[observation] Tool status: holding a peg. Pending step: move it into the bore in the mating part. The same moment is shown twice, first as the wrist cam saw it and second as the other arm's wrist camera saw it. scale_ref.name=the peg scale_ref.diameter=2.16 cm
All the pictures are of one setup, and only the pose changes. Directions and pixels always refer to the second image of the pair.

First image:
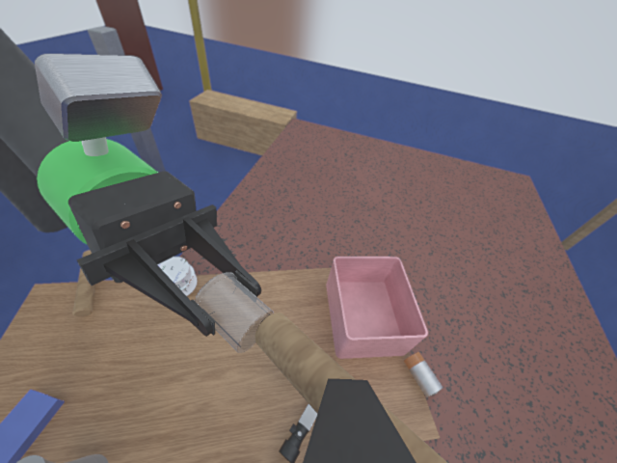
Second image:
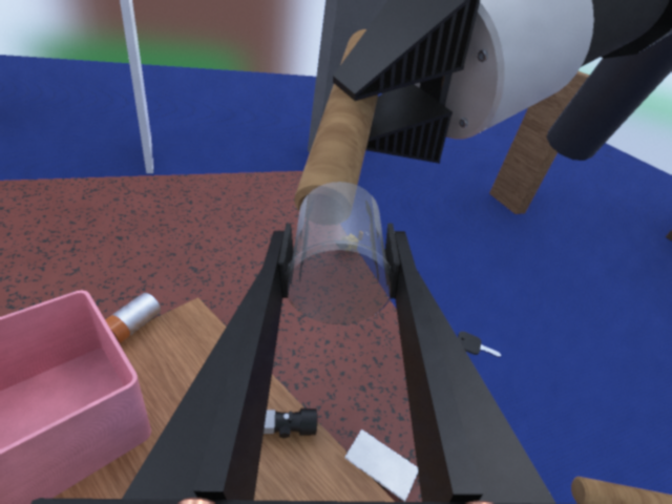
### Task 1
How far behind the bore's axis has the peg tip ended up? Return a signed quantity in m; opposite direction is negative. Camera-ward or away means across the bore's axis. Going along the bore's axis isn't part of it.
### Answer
-0.0005
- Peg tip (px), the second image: [321, 210]
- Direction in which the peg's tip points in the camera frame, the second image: [-0.20, 0.81, -0.55]

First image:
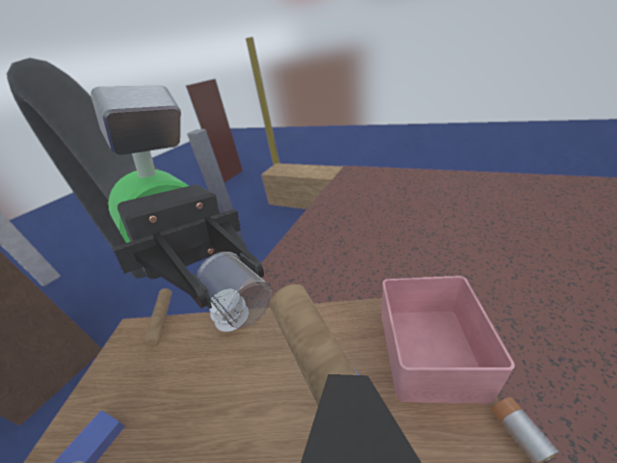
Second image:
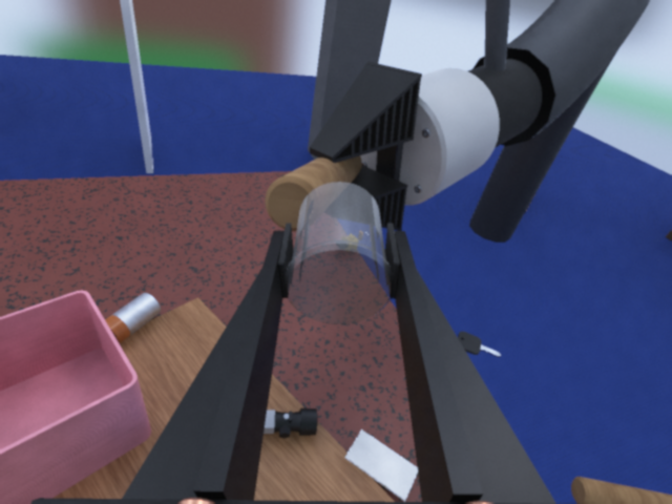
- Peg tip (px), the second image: [290, 205]
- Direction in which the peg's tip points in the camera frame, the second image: [-0.21, 0.35, -0.91]

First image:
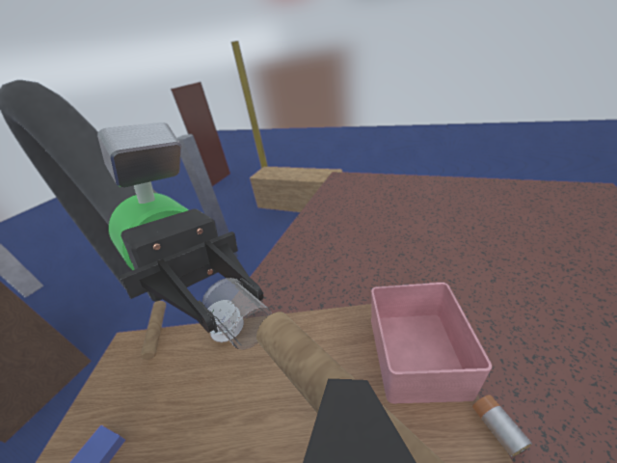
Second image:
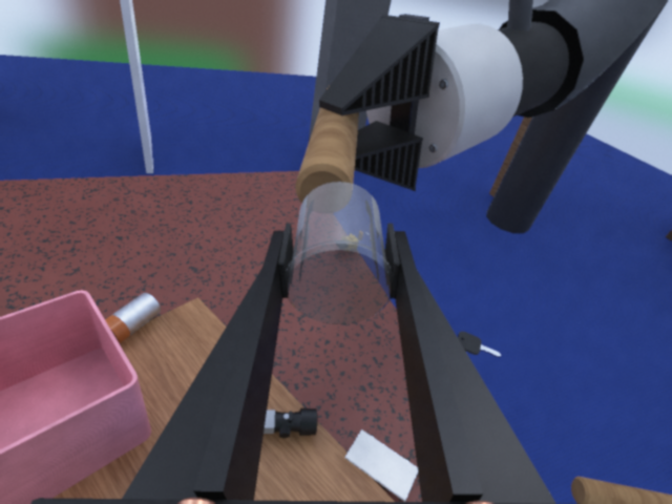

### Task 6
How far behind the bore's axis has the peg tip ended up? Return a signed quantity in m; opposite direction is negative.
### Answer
-0.0042
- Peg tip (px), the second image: [323, 192]
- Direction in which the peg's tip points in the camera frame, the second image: [-0.08, 0.62, -0.78]

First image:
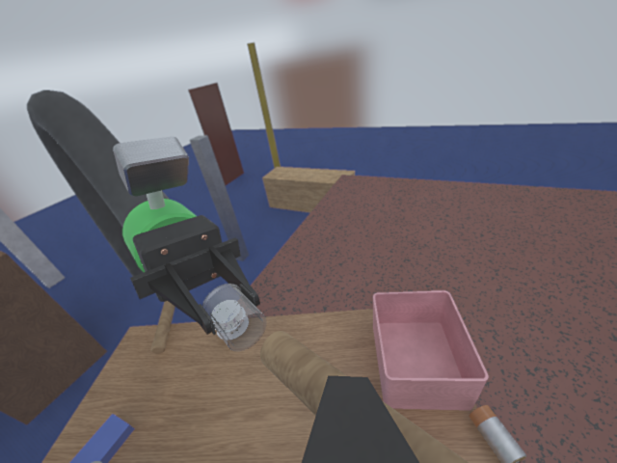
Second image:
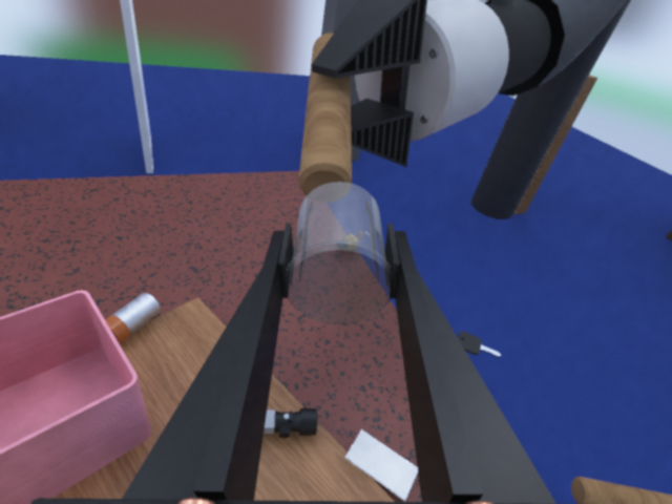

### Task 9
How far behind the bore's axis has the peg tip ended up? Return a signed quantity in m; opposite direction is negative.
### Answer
-0.0002
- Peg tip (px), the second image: [325, 187]
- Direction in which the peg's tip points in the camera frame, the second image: [-0.01, 0.80, -0.60]

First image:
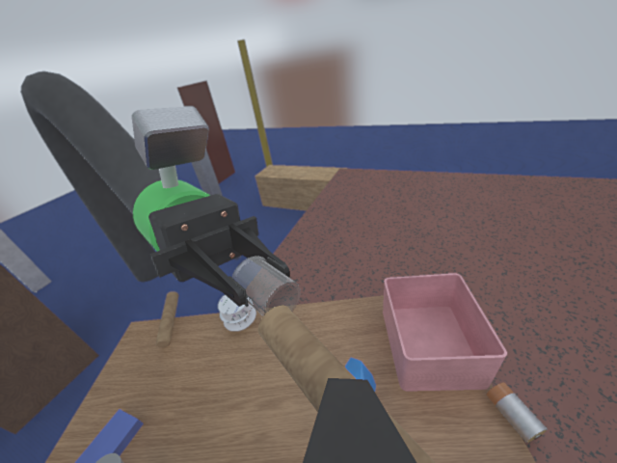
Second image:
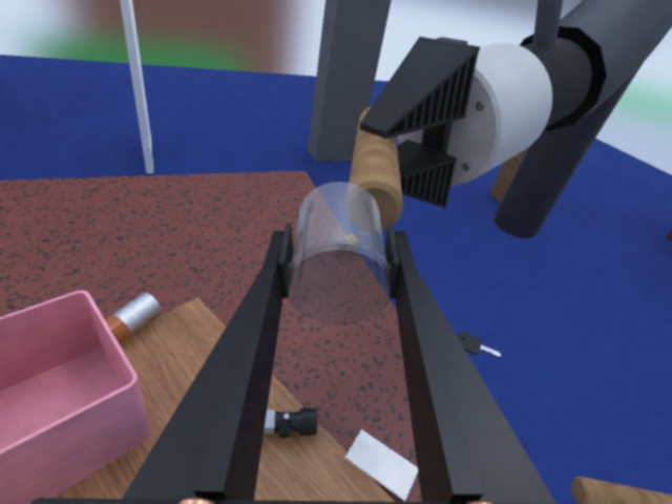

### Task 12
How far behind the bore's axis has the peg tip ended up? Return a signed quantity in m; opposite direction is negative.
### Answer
0.0015
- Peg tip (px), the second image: [373, 209]
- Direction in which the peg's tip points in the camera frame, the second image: [-0.10, 0.56, -0.82]
